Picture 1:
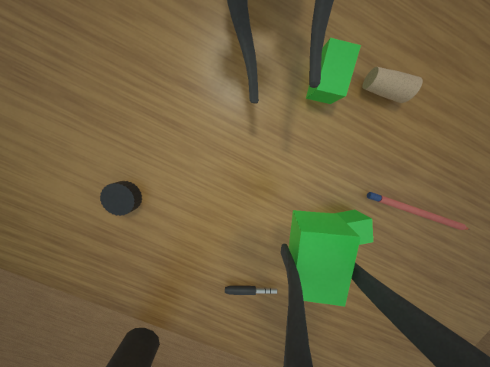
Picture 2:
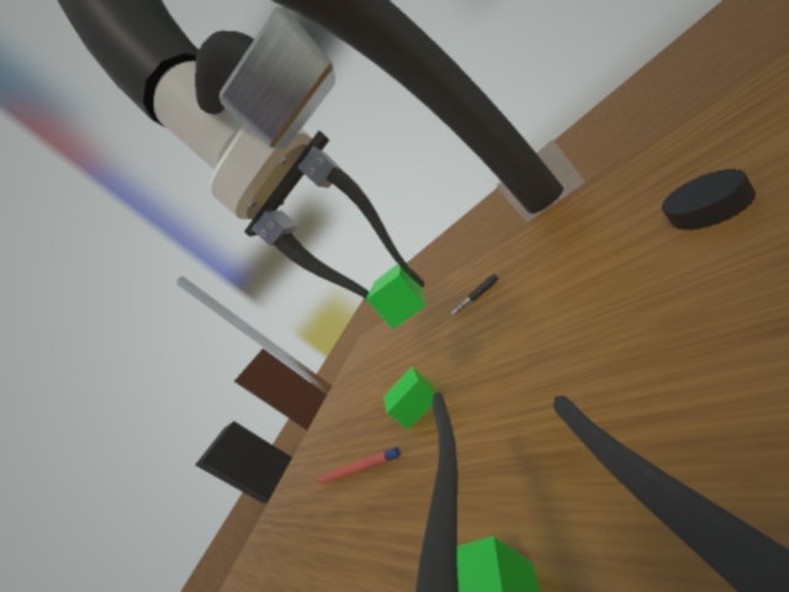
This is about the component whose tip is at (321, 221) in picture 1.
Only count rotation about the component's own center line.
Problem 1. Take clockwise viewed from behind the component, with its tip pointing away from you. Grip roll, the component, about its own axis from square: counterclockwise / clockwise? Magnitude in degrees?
Counterclockwise, 8 degrees
